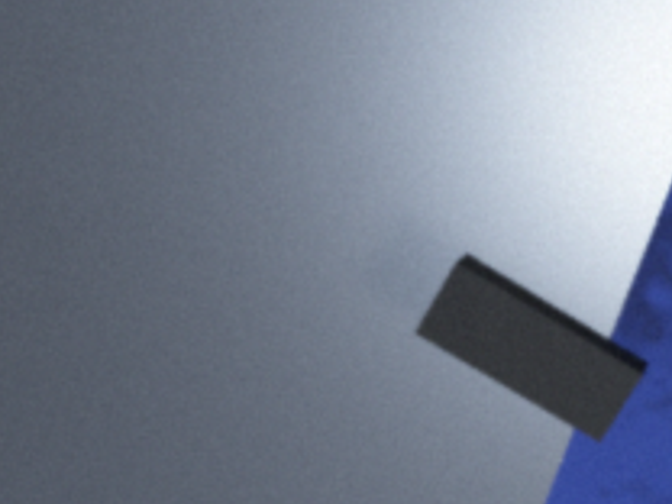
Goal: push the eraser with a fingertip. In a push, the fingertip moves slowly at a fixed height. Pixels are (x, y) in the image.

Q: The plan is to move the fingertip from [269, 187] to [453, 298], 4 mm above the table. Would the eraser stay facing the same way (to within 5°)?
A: Yes.
